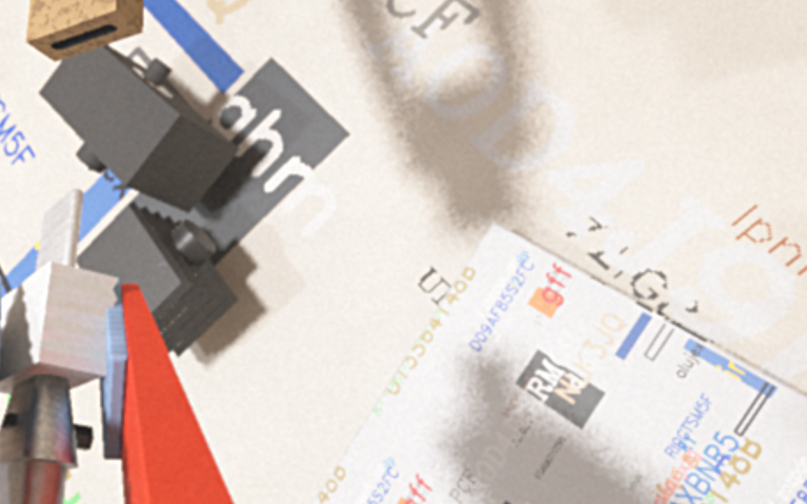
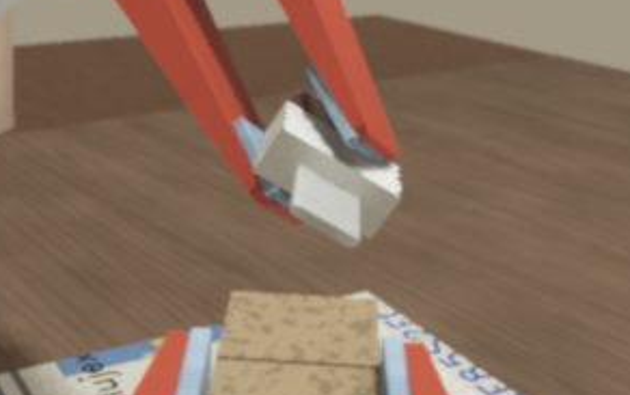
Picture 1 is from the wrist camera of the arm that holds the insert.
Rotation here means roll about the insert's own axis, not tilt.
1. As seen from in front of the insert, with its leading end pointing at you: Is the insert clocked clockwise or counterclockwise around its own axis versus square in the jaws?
Counterclockwise

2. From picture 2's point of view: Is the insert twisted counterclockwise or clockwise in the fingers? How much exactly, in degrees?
Counterclockwise, 20.8°

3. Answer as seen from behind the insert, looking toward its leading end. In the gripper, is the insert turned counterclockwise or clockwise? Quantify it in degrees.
Clockwise, 20.8°

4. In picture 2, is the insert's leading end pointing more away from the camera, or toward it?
Toward
